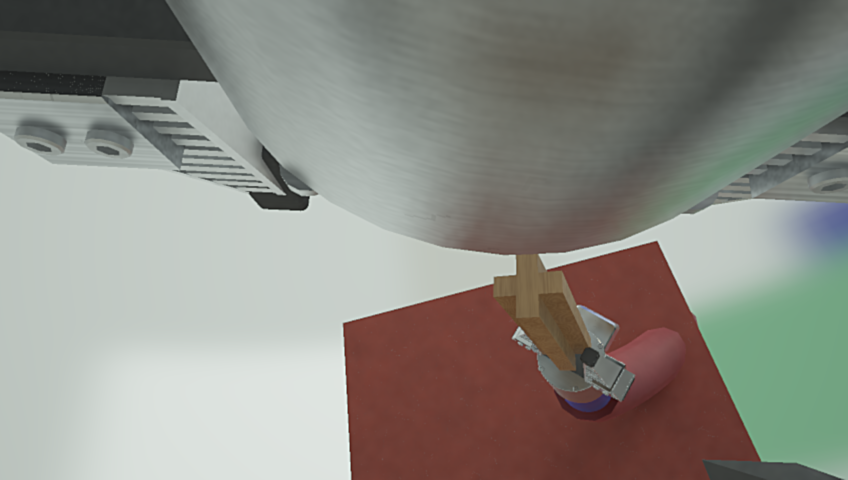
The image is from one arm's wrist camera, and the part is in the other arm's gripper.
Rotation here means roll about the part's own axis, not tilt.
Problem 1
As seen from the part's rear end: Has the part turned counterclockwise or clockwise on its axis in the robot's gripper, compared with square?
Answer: Clockwise
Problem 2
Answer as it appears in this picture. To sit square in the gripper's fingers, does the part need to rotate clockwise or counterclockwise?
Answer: Clockwise
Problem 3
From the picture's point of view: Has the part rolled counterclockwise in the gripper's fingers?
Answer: Yes
